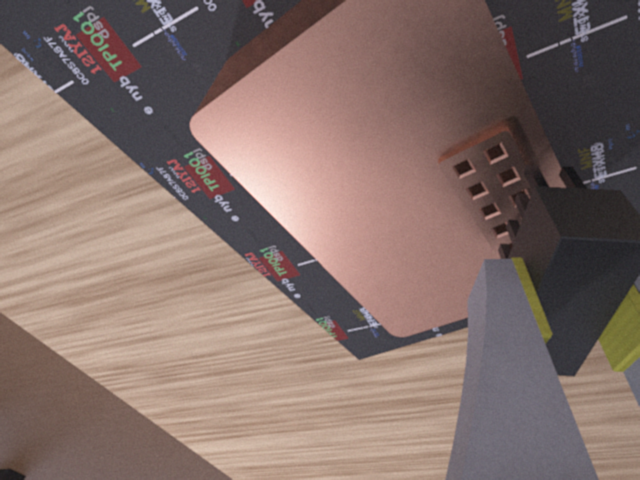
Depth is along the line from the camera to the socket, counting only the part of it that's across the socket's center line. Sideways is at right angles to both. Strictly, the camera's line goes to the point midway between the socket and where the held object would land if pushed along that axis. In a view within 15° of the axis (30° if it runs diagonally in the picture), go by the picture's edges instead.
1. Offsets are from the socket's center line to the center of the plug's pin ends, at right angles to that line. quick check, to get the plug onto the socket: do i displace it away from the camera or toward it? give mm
toward the camera, 5 mm

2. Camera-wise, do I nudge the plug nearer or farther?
nearer

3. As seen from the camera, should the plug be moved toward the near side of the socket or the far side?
near

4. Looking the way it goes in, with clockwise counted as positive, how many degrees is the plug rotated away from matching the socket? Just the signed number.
+36

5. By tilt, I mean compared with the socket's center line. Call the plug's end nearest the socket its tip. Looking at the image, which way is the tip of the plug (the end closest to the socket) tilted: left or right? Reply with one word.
left

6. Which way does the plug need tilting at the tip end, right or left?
Right

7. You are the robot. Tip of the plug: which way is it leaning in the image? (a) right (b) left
b

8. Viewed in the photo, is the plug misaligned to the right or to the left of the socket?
Right

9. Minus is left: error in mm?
4 mm

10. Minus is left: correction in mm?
-4 mm

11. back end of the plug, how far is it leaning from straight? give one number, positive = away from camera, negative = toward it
-3°
